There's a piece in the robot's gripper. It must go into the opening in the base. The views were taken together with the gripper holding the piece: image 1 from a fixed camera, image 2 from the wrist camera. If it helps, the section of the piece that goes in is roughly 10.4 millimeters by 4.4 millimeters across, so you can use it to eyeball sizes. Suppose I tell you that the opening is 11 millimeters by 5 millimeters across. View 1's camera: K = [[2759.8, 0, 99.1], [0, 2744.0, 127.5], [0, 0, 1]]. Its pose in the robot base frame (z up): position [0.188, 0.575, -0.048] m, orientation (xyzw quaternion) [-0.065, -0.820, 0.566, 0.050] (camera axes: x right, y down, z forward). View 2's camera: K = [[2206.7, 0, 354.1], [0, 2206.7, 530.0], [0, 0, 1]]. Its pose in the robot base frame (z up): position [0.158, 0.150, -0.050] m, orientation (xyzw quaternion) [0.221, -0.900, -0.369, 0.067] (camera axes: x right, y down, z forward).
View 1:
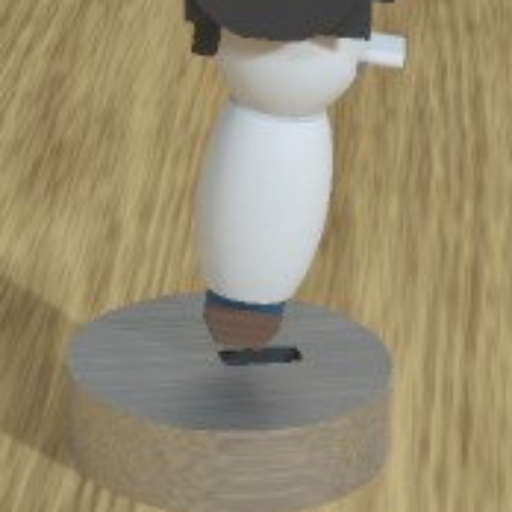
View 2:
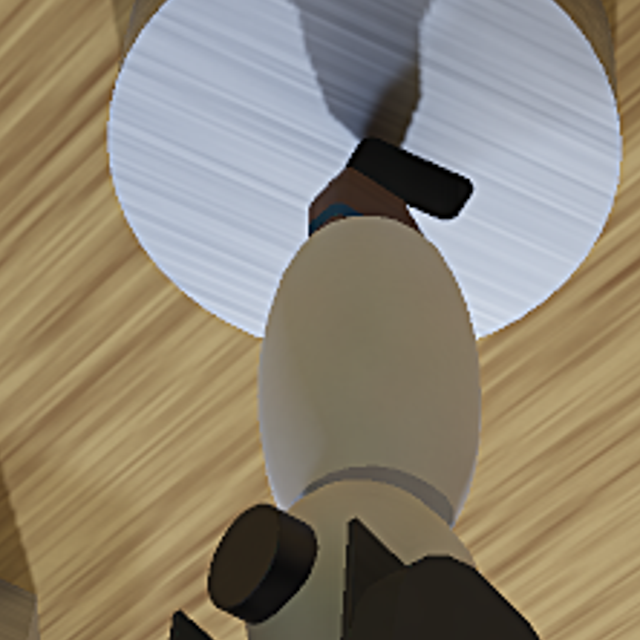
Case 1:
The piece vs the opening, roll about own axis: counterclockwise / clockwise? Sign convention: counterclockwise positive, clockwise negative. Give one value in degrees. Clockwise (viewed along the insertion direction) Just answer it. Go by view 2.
-15

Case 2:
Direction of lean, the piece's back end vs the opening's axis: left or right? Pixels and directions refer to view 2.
Right

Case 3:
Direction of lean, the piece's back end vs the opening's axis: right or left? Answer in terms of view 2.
Right

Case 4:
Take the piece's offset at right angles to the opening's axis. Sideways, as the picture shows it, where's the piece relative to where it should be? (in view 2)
Too far left

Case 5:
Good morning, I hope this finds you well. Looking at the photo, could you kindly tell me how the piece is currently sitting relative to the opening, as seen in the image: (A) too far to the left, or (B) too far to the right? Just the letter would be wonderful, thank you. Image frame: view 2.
A

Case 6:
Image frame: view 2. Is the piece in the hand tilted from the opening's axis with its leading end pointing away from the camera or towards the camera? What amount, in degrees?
7° towards

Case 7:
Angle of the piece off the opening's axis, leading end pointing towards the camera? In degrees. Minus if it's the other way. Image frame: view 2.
7

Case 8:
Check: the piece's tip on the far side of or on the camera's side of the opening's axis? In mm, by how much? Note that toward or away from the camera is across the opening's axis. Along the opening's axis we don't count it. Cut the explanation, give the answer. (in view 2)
0 mm

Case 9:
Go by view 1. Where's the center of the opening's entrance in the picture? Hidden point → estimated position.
[260, 355]

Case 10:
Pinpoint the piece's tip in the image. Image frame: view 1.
[238, 341]

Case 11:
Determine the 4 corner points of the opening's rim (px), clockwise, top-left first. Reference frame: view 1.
[216, 350], [296, 345], [304, 361], [223, 366]

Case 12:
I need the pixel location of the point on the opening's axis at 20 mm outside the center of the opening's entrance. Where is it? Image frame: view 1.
[264, 218]

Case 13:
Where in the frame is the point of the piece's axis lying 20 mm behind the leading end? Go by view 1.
[260, 208]

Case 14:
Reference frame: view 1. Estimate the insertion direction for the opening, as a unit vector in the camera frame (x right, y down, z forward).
[-0.01, 0.94, 0.35]

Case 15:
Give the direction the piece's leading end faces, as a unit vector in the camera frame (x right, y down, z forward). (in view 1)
[-0.12, 0.90, 0.42]

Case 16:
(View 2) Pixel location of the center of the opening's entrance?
[409, 179]

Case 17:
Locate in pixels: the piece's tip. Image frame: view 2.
[367, 194]

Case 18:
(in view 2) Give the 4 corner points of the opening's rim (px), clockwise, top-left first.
[365, 132], [479, 183], [452, 225], [338, 175]

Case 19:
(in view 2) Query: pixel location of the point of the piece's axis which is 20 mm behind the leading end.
[369, 368]

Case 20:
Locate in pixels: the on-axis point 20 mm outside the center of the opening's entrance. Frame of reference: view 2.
[403, 326]

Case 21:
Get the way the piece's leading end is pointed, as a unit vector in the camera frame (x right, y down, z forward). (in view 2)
[0.00, -0.78, 0.62]

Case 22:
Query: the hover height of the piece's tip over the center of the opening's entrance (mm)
3

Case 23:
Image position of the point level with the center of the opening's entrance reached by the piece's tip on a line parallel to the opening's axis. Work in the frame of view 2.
[368, 174]

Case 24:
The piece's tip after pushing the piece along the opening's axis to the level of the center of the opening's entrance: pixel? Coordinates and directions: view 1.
[238, 361]
